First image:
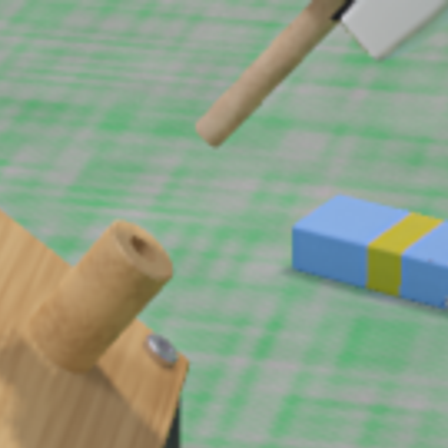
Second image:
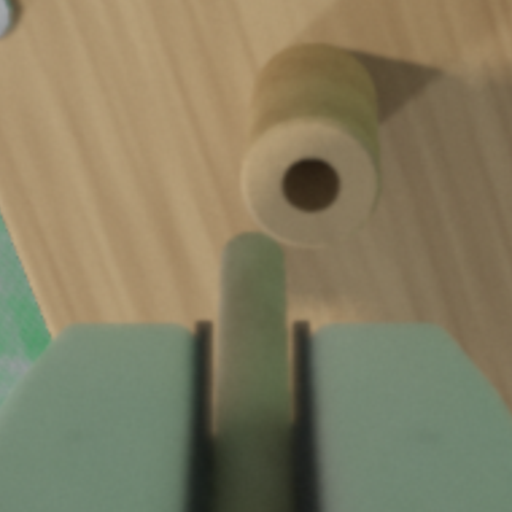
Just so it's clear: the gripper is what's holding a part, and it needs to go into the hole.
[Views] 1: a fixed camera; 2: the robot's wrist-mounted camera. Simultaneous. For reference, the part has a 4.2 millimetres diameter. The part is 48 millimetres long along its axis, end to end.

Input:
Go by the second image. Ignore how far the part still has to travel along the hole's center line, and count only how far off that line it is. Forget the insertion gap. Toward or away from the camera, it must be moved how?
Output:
Away from the camera

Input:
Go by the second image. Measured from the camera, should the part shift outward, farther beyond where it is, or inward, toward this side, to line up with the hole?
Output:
Outward
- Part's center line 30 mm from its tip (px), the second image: (253, 492)
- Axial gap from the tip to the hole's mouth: 17 mm

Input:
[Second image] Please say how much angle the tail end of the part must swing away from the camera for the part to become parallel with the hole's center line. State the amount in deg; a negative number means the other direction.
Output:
+1
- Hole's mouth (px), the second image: (311, 185)
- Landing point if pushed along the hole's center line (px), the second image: (261, 168)
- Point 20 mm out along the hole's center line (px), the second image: (307, 299)

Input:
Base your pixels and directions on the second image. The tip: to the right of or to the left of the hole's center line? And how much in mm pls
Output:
Left, 4 mm

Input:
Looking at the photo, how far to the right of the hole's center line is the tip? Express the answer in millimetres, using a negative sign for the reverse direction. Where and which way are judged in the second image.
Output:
-4
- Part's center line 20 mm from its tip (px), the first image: (312, 25)
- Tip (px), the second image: (252, 261)
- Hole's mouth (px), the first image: (143, 248)

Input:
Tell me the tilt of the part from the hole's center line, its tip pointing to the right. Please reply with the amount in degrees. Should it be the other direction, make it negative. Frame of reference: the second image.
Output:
-2

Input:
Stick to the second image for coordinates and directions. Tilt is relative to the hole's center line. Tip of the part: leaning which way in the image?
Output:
Left
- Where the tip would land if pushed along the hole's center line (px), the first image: (128, 226)
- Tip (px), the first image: (207, 135)

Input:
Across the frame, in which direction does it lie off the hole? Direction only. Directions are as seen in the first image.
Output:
left

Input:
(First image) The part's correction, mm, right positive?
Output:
3 mm
